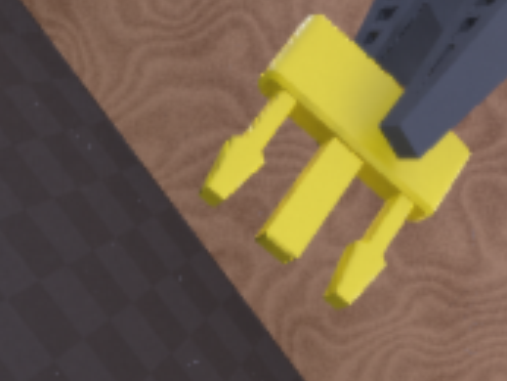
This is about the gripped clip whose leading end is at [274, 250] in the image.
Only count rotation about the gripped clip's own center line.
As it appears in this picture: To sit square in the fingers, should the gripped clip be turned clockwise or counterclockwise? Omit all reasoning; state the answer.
clockwise
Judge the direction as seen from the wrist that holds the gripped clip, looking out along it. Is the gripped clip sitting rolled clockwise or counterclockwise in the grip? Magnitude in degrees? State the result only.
23° clockwise
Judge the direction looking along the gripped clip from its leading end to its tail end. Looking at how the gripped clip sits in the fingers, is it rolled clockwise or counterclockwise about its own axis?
counterclockwise
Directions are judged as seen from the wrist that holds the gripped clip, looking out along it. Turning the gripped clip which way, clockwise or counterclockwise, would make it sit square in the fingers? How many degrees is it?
23° counterclockwise
